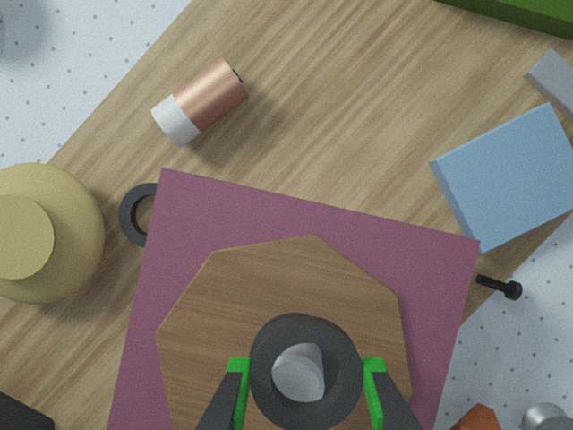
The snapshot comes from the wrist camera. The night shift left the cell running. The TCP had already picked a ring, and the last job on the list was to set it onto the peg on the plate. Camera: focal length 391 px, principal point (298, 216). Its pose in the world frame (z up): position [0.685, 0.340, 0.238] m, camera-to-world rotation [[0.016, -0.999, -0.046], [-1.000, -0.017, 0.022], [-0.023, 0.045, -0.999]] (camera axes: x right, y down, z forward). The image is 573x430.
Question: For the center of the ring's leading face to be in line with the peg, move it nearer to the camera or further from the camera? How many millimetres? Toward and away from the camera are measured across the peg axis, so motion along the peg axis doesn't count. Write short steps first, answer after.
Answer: Leading end at (305, 368), peg at (292, 388)
Gap along the axis ≈ 2.4 mm
Pushed straight on, it lands at (306, 365)
Its miss has a component of 23.3 px nearer to the camera
Scale that way ≈ 2.63 px/mm
Offset = 23.3 / 2.63 = 8.9 mm
=> Further, 8.9 mm
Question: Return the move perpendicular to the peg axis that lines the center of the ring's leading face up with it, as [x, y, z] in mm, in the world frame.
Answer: [-8.7, 5.0, 0.0]
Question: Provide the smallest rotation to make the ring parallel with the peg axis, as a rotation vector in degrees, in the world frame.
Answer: [-3, 1, 0]
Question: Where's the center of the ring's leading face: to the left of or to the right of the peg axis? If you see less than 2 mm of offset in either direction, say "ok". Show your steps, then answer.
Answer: Leading end at (305, 368), peg at (292, 388)
Gap along the axis ≈ 2.4 mm
Pushed straight on, it lands at (306, 365)
Its miss has a component of 12.8 px to the right
Scale that way ≈ 2.68 px/mm
Offset = 12.8 / 2.68 = 4.8 mm
=> Right
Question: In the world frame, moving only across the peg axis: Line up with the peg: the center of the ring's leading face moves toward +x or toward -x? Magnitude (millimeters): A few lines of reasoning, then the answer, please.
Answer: Move to the right ≈ -4.8 mm, along [-0.03, -1.00, 0.00]
Move further from the camera ≈ 8.9 mm, along [-1.00, 0.03, 0.00]
x: -4.8 × -0.03 + 8.9 × -1.0 = -8.8 mm
=> -x, 8.8 mm
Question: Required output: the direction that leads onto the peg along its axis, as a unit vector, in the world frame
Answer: [0.00, 0.00, -1.00]
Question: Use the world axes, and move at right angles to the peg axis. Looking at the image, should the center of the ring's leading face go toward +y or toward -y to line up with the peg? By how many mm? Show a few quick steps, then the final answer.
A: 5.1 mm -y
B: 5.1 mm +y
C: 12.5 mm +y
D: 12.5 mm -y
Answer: Move to the right ≈ -4.8 mm, along [-0.03, -1.00, 0.00]
Move further from the camera ≈ 8.9 mm, along [-1.00, 0.03, 0.00]
y: -4.8 × -1.0 + 8.9 × 0.03 = 5.1 mm
=> B
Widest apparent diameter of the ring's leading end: 108 px
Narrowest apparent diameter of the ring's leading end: 104 px
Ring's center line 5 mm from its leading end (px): (306, 374)
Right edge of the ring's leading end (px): (359, 370)
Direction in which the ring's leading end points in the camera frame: [-0.03, -0.06, 1.00]
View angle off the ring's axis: 25°
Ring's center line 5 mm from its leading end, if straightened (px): (305, 374)
